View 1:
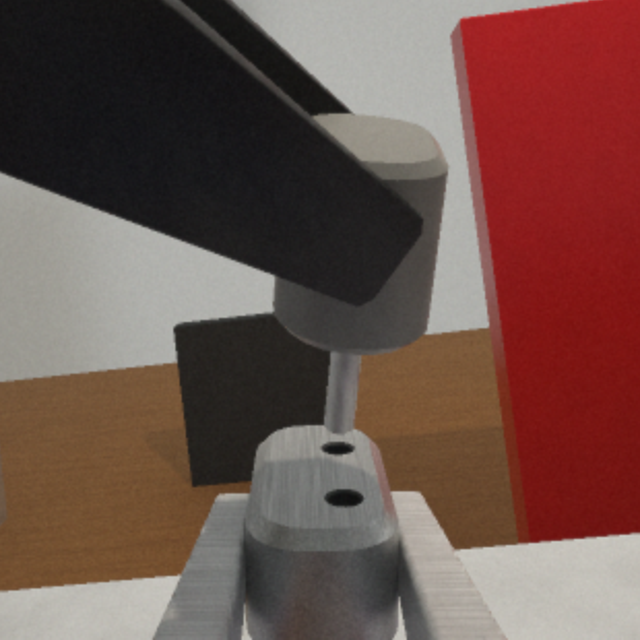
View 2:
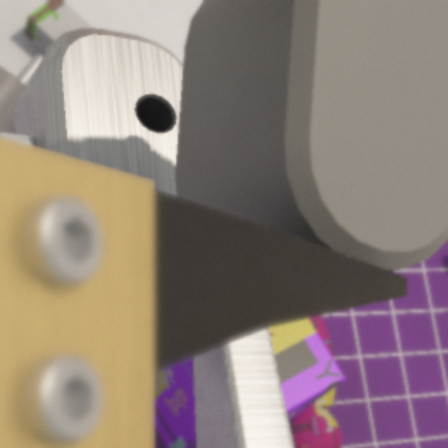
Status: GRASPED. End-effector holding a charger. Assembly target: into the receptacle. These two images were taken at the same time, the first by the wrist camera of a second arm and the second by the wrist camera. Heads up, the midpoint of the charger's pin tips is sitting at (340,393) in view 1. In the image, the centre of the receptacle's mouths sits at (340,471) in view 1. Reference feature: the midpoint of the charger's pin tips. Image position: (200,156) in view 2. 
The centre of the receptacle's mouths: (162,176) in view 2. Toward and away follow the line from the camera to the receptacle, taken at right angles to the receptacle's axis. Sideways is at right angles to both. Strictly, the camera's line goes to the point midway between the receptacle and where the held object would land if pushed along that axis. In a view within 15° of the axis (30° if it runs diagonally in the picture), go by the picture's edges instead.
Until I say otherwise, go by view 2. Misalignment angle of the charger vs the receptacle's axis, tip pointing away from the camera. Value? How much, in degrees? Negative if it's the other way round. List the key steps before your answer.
Tip at (200,156)
30 mm back along its center line: (328,114)
If it were straight, that would be at (304,47)
The difference has a component of 25.2 px towards the camera
At about 7.03 px/mm, that's 25.2 / 7.03 = 3.6 mm
Its back end leans asin(3.6 / 30) = 7° that way, so its tip points away from the camera
Answer: 7
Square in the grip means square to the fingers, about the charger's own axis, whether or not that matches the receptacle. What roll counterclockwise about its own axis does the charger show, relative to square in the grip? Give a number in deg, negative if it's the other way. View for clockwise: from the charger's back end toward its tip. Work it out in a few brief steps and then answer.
Across its tip, its midline runs from (193,244) to (206,68)
Square in the fingers, that would run from (200,245) to (200,67)
So it's rolled about 4° clockwise
Answer: -4
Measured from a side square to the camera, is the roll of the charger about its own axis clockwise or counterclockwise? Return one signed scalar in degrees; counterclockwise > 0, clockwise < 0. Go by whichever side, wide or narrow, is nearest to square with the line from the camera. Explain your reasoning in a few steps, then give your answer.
Across its tip, its midline runs from (193,244) to (206,68)
Square to the camera, that would run from (233,241) to (165,67)
So it's rolled about 29° clockwise
Answer: -29
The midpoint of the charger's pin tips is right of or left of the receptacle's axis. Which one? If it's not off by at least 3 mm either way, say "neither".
neither
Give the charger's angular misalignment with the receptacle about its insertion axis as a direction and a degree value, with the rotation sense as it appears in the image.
clockwise 4 deg
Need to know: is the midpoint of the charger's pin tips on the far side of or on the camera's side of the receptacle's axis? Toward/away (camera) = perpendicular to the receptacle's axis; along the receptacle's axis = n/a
Camera's side
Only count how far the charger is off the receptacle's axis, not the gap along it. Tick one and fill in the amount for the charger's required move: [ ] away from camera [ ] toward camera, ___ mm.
Away from camera, 2.1 mm
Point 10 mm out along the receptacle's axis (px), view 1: (340,409)
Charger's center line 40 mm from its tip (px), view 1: (366,149)
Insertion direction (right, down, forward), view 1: [0.00, 1.00, -0.01]
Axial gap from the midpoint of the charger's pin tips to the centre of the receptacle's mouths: 13.5 mm
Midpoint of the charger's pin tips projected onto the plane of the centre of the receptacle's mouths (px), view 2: (163,195)
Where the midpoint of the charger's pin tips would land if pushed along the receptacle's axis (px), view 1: (340,478)
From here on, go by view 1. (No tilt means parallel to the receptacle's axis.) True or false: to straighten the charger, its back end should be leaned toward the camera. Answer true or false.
false
